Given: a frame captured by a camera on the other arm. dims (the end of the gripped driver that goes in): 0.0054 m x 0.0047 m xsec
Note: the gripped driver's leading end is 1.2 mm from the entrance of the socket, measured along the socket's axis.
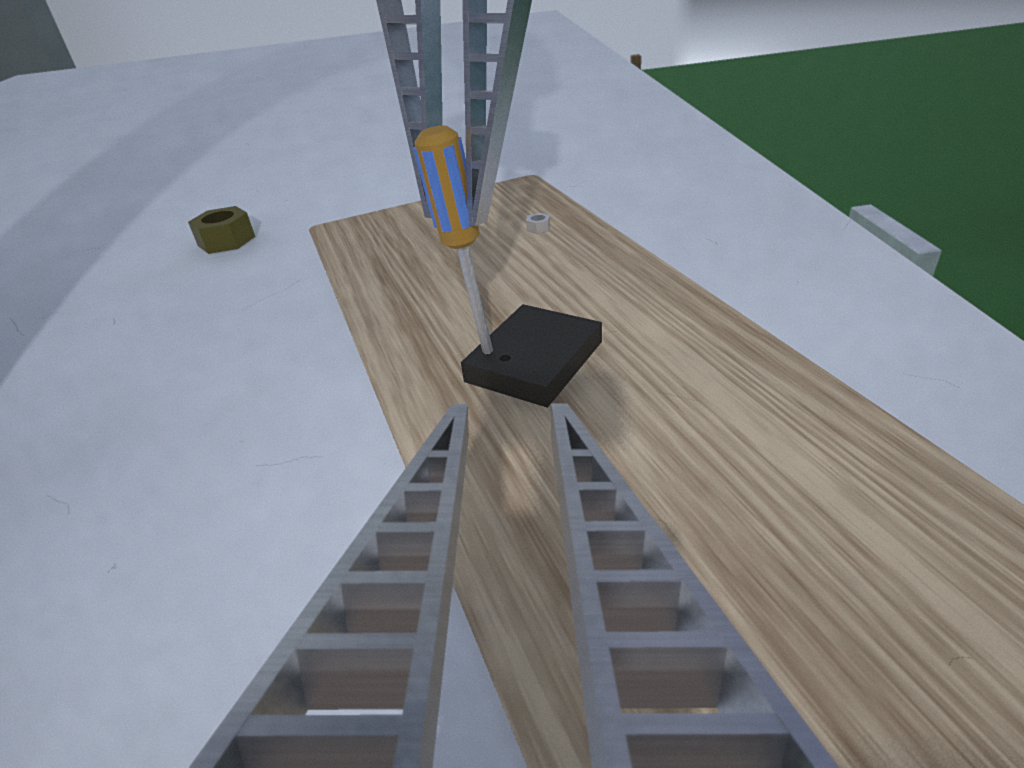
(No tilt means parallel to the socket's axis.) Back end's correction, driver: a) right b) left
a
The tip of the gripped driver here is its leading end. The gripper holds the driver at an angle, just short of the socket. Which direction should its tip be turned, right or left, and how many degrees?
Left, 5 degrees
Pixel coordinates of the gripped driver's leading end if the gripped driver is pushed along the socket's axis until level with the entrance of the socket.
(488, 353)
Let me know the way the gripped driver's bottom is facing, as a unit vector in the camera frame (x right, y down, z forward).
[0.18, 0.78, 0.60]
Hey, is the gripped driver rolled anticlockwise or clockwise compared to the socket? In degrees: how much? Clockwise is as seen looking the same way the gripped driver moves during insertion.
Unclear from this view: somewhere between 30° clockwise and 8° anticlockwise. I'd look again from closer, or from another side.
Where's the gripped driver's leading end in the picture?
(487, 351)
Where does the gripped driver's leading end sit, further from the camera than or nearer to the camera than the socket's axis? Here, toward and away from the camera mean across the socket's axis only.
Further
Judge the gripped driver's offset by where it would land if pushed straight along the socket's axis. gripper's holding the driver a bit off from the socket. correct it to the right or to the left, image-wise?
to the right
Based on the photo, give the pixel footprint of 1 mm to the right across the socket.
2.0
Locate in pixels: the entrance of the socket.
(505, 358)
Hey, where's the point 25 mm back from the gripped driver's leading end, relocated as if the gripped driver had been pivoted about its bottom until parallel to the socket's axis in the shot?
(482, 308)
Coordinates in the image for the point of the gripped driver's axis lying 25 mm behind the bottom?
(477, 309)
